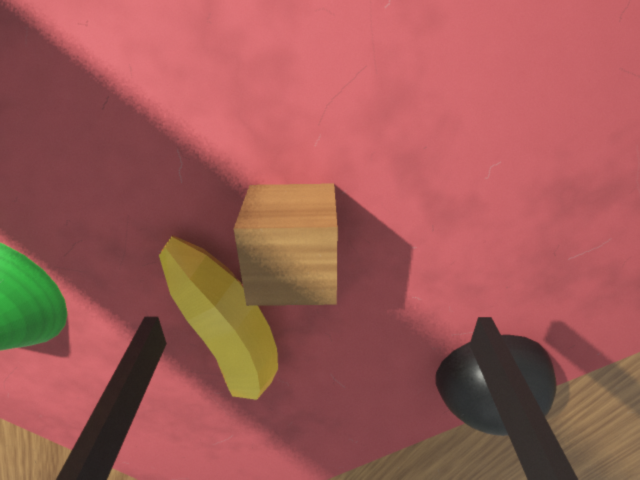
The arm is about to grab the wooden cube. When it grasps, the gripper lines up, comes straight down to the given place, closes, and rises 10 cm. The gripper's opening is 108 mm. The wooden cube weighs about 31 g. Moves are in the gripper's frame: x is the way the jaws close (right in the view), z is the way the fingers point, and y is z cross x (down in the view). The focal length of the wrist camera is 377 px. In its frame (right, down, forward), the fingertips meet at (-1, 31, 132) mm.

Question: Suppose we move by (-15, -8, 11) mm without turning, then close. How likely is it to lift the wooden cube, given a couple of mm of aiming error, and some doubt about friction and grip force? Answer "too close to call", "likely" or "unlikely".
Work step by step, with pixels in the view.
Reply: Open fingertips: (128, 288) and (425, 288)
Their height above the table: 48 mm
Way in: clear.
Between the pads: nothing. They close 11 mm short of it.
Answer: unlikely

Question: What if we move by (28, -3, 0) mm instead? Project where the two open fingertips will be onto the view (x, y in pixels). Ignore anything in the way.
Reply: (244, 321) and (556, 322)

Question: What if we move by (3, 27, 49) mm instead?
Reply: (216, 293) and (433, 294)

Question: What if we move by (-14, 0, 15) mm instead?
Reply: (141, 298) and (423, 299)
